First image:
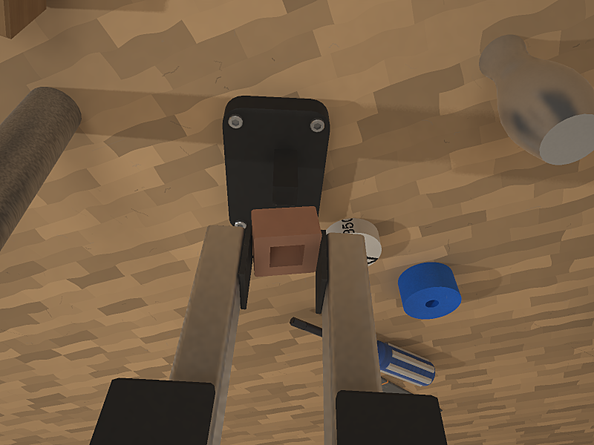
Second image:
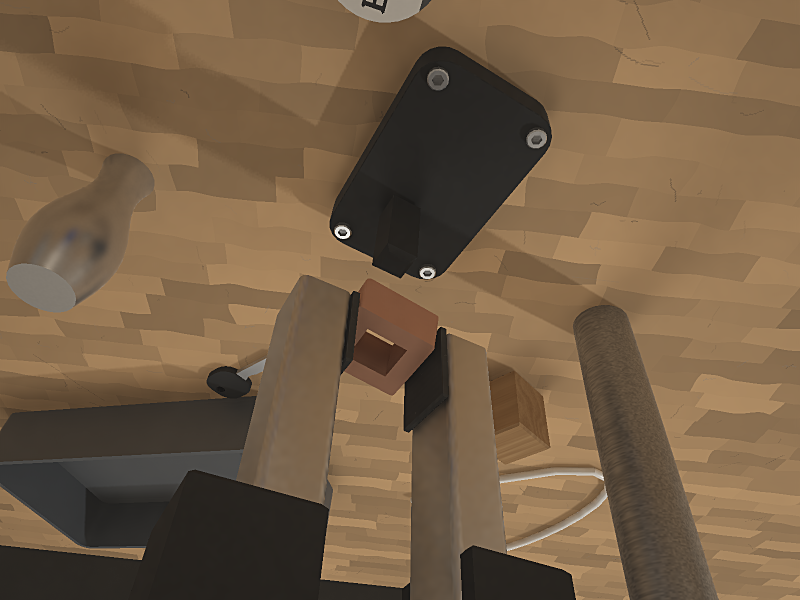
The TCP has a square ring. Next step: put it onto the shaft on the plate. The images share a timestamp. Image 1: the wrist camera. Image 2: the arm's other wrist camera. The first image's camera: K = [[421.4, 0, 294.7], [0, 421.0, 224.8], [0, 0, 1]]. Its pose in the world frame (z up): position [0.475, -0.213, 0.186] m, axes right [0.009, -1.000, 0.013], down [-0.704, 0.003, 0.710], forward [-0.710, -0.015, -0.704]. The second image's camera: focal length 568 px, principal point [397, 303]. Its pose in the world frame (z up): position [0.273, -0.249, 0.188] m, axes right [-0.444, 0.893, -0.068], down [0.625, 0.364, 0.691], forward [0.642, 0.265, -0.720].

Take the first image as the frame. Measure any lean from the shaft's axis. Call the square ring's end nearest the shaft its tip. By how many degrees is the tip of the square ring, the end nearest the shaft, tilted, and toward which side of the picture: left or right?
7° to the left
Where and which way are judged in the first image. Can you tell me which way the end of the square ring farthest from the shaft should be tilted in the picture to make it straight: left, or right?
Left
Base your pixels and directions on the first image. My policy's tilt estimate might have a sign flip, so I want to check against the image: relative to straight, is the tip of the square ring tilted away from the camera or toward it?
The tip is tilted toward the camera.
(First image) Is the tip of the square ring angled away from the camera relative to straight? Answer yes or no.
no
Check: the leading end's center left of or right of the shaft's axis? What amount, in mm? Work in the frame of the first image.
1 mm left
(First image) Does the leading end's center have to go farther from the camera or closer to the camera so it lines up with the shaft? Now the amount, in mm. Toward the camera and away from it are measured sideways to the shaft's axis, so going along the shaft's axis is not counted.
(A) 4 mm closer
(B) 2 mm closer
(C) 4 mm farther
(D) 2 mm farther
C
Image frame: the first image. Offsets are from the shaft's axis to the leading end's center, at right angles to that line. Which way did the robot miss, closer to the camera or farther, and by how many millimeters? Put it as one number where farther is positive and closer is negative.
-4 mm
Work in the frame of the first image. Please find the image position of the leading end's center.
[282, 228]
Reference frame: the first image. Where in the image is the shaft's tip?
[284, 198]
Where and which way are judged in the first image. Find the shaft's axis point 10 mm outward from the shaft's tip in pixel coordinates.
[284, 217]
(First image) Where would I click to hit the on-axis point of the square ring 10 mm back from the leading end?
[286, 251]
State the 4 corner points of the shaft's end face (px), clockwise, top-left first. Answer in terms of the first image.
[276, 191], [294, 192], [293, 205], [276, 204]
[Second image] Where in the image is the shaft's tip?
[394, 264]
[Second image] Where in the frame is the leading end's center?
[384, 323]
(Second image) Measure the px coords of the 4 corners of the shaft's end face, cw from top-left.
[389, 251], [410, 261], [398, 276], [378, 267]
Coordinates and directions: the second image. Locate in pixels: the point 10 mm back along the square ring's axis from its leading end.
[378, 348]
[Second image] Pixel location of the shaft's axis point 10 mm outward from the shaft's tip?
[391, 288]
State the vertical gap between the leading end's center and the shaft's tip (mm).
19
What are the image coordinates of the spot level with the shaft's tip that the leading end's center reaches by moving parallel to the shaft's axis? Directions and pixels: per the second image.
[390, 274]
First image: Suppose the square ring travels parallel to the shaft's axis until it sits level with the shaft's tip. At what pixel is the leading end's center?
[282, 191]
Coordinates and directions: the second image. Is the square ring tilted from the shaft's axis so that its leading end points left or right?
Right
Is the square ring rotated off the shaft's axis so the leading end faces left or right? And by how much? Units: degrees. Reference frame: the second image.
5 degrees right
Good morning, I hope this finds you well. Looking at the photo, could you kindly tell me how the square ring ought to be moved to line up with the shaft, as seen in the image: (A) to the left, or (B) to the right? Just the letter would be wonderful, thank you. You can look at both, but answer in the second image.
B
